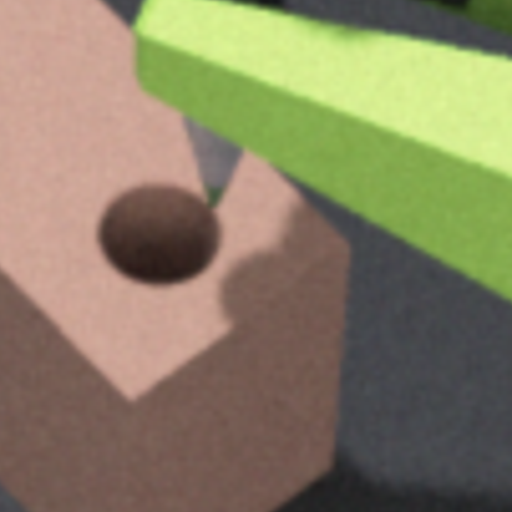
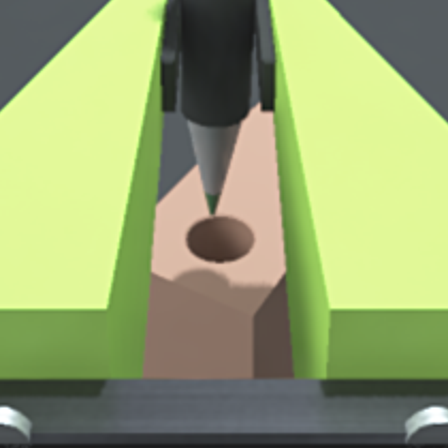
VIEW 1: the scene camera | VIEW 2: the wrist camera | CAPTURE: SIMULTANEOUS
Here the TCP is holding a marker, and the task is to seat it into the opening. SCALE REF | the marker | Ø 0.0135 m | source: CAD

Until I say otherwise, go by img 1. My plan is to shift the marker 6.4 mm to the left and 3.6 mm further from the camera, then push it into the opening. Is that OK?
Not yet. Swing the marker's tail end 2° nearer to the camera, pivoting on its lower end. Then make that move, and slide it straight in.
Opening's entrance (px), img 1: [160, 232]
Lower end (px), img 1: [214, 203]
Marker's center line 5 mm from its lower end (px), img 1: [215, 178]
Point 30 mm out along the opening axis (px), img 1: [163, 90]
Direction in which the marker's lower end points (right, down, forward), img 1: [0.00, 0.63, 0.78]
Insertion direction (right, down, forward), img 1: [0.02, 0.60, 0.80]
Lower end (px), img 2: [212, 213]
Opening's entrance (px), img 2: [220, 237]
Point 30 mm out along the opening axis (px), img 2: [218, 117]
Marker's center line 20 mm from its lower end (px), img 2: [214, 129]
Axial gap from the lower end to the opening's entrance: 12.1 mm
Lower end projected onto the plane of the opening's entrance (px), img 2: [213, 261]
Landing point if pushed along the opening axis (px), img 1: [212, 259]
